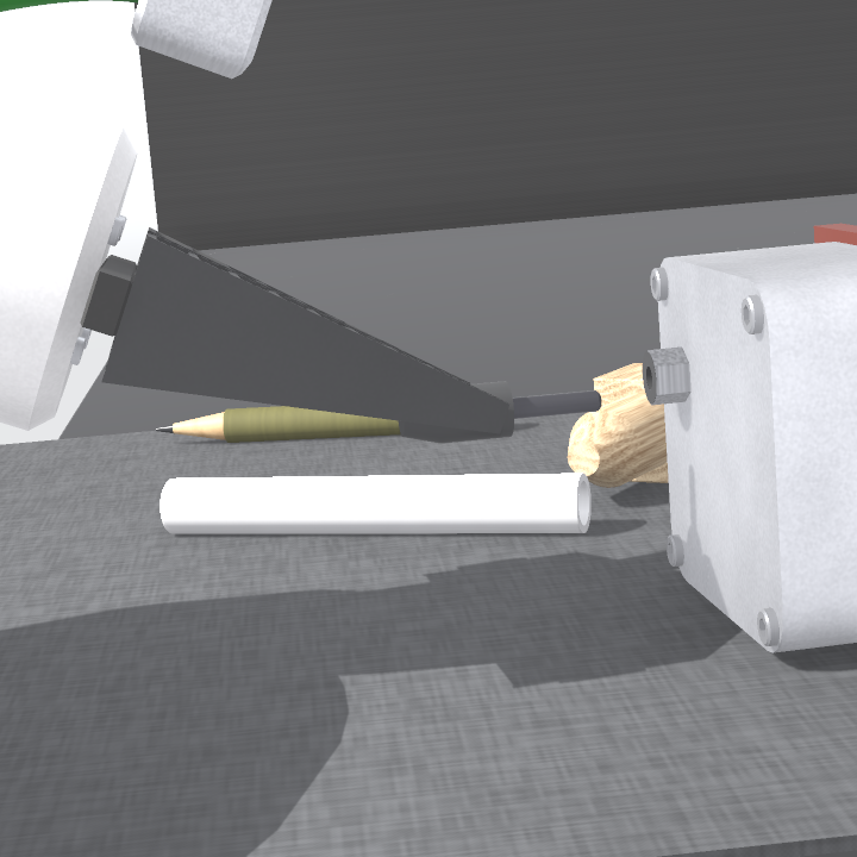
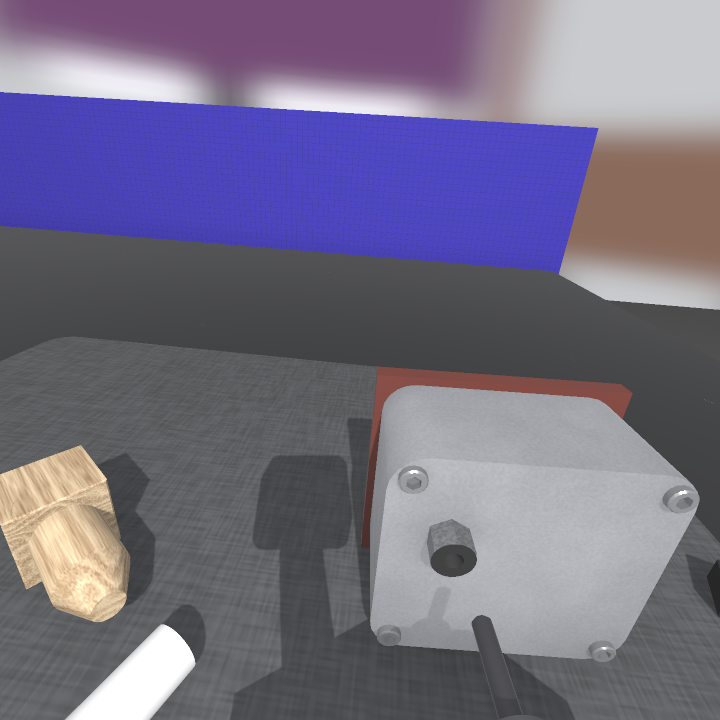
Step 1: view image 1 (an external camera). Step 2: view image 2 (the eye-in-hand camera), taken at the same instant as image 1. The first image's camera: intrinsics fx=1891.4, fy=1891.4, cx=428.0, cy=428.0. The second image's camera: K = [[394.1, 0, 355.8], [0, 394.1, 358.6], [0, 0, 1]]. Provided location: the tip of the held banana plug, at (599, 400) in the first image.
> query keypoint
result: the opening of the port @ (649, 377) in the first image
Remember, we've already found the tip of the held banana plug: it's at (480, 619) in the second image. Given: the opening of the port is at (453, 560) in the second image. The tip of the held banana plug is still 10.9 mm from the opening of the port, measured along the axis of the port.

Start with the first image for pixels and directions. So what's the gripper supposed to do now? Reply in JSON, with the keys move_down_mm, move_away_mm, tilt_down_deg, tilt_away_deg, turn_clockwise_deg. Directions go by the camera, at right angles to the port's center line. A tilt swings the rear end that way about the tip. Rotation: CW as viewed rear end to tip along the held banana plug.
{"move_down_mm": -3.4, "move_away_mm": 3.2, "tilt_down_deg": 1, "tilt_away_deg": 3, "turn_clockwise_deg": 0}
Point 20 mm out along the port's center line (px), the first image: (547, 388)
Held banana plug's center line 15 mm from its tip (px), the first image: (523, 407)
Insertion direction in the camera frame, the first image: [0.99, -0.10, 0.13]
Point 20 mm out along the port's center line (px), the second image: (475, 660)
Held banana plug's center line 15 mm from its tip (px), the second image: (508, 711)
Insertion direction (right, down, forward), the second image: [0.03, -0.40, 0.91]
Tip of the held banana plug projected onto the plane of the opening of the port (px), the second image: (468, 570)
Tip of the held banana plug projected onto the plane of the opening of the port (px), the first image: (655, 394)
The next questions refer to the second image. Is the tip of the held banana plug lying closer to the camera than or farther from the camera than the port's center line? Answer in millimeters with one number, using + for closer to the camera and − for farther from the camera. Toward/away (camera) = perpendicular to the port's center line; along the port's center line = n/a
-4
